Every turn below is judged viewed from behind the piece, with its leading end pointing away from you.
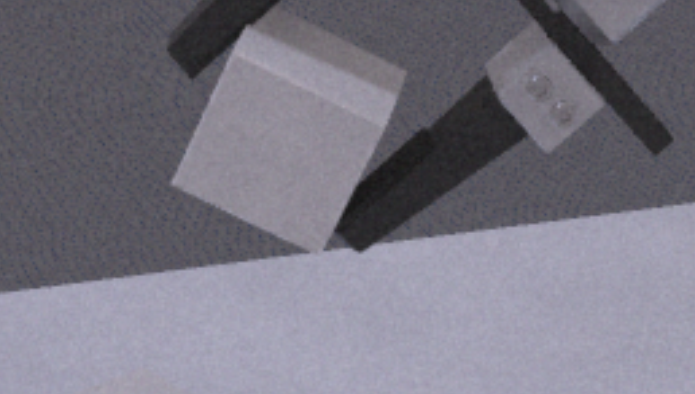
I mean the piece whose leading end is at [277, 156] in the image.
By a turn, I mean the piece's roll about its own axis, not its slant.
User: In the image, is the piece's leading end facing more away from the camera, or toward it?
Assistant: Toward
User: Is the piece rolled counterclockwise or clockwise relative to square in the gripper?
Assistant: Clockwise
